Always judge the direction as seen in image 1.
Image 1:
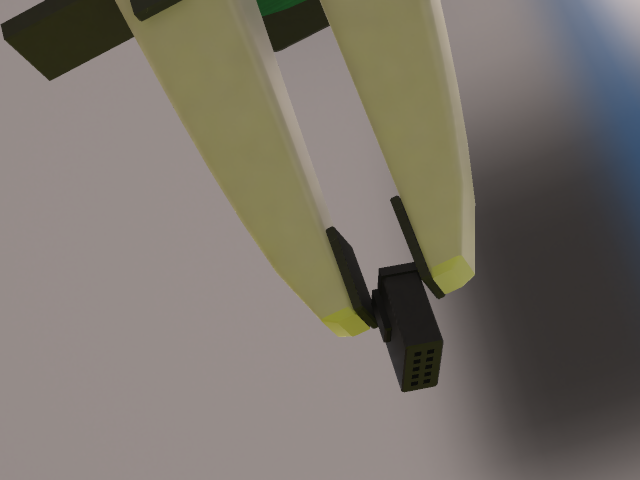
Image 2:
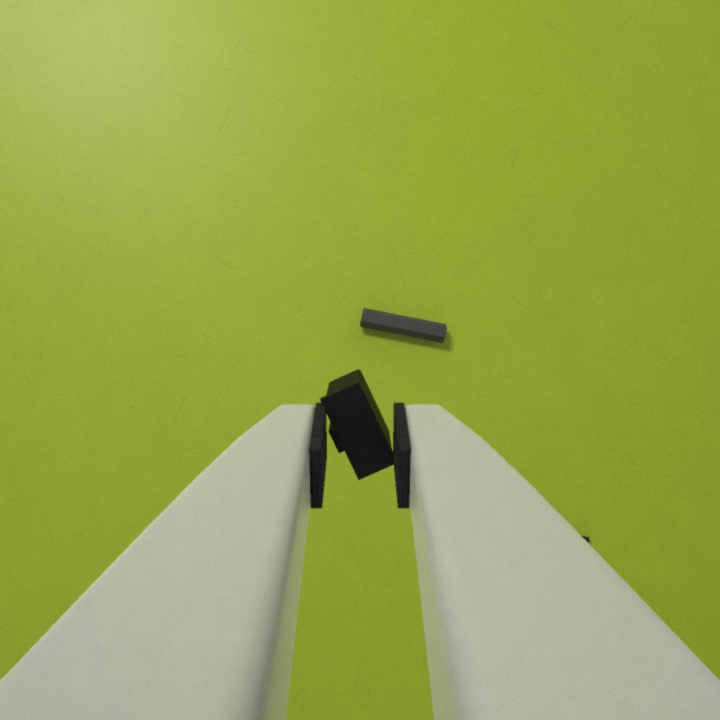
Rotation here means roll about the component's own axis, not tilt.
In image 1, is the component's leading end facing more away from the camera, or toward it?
toward

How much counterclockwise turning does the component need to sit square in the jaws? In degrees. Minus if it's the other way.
24.8
